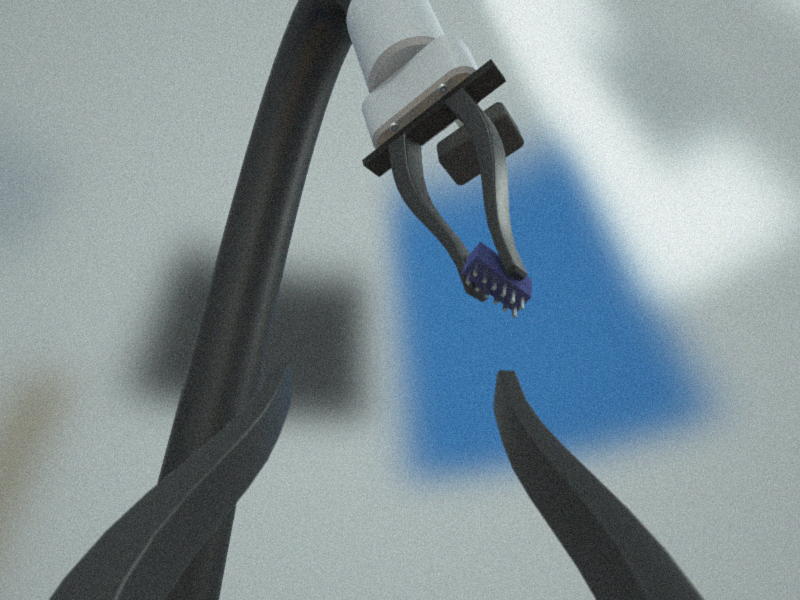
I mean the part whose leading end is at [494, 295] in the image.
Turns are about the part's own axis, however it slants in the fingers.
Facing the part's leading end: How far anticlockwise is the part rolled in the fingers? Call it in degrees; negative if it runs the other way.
18
